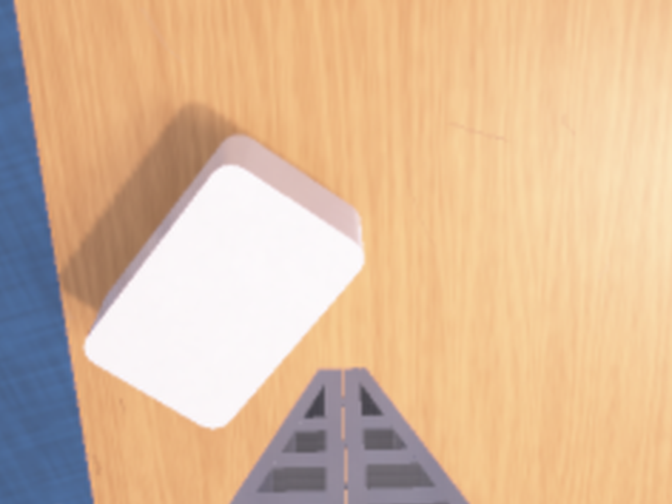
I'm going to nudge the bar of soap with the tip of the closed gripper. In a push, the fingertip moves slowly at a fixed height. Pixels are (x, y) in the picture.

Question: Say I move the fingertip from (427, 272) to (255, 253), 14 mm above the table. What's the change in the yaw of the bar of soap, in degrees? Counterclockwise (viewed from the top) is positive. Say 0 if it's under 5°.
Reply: 32

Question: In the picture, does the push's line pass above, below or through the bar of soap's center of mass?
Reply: Above it

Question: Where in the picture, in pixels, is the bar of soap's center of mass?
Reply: (226, 283)
